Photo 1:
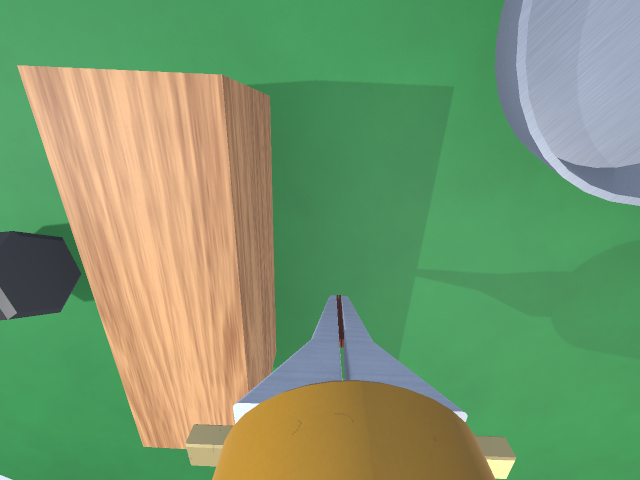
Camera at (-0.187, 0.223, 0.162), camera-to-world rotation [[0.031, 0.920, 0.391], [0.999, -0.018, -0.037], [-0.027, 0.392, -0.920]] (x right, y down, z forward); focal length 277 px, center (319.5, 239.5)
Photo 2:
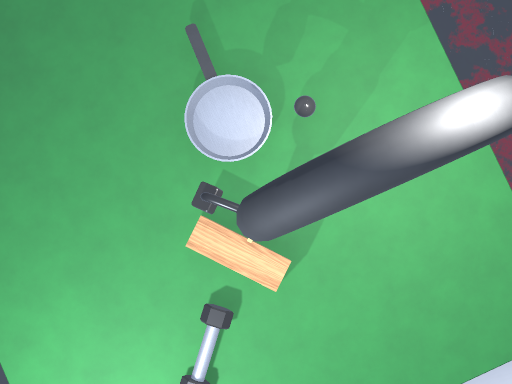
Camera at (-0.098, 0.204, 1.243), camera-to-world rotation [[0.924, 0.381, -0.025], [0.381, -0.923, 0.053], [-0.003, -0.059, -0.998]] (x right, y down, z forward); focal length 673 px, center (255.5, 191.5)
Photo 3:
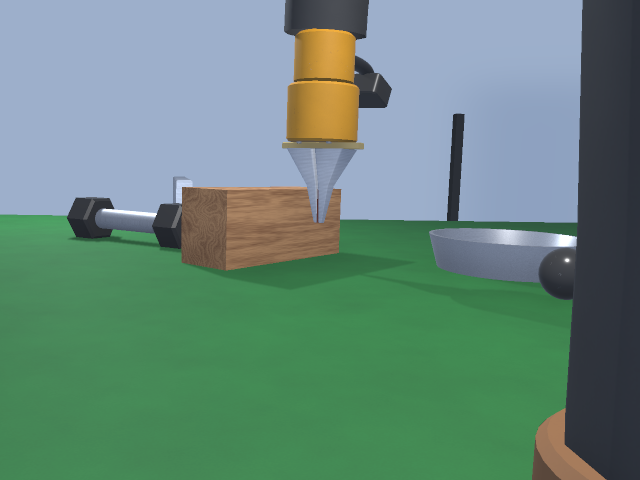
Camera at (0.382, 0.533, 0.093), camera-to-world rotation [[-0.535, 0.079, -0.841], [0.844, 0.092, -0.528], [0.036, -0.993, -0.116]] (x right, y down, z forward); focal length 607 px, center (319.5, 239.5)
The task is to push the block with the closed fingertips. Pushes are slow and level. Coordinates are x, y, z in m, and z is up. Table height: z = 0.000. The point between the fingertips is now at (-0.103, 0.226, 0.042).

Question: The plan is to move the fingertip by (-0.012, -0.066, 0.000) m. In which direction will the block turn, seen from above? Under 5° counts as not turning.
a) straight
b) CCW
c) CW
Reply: a

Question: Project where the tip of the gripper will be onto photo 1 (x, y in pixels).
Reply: (208, 279)

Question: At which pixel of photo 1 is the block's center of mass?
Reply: (205, 273)

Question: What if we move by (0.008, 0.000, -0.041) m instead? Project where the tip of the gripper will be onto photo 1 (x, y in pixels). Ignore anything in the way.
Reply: (336, 272)

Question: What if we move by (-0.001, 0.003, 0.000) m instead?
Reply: (345, 297)

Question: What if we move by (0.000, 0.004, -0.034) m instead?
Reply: (342, 267)
